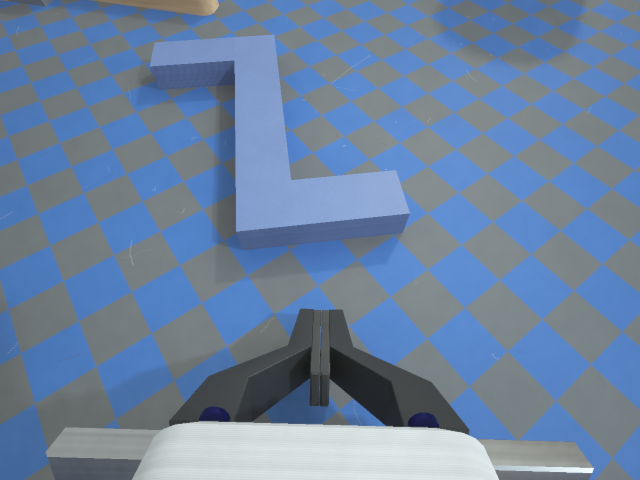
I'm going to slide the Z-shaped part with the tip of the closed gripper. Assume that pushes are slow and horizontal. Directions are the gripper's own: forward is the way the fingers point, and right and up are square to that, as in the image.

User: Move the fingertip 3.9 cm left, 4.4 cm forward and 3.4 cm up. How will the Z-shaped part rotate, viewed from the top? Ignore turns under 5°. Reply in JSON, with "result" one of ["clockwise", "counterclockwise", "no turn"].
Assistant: {"result": "clockwise"}
